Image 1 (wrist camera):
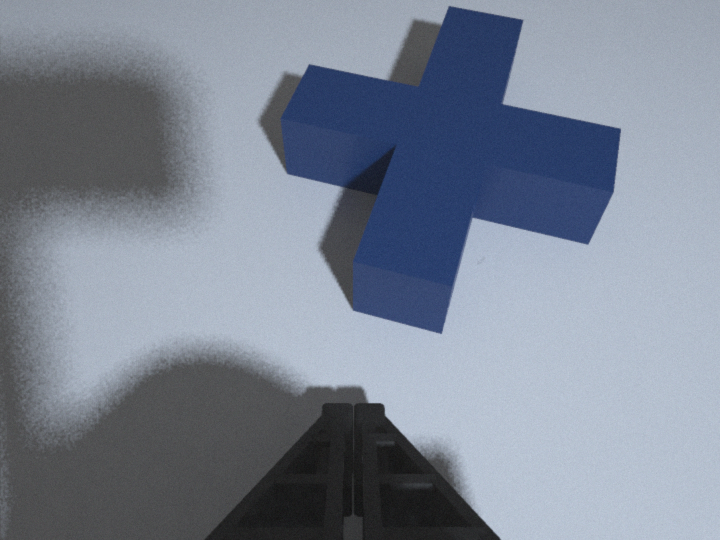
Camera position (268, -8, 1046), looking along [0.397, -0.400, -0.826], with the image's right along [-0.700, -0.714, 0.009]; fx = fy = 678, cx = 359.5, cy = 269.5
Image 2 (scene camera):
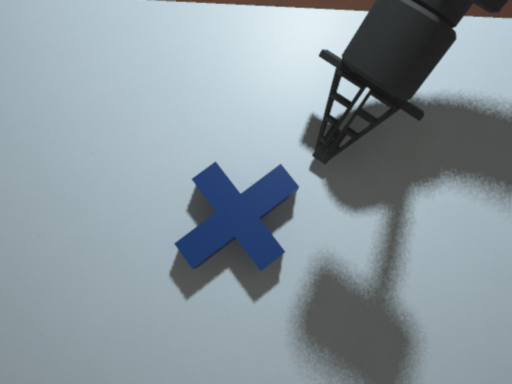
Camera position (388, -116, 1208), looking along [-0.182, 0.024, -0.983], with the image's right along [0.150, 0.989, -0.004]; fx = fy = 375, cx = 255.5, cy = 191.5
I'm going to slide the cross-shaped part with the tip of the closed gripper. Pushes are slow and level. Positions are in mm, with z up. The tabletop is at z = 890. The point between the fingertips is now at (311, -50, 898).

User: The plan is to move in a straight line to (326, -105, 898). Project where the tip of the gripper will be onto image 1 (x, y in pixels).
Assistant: (458, 245)

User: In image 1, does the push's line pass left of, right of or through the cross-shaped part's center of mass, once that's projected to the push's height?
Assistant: Right of it

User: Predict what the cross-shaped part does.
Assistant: It slides, and turns counterclockwise by about 10° (seen from above).
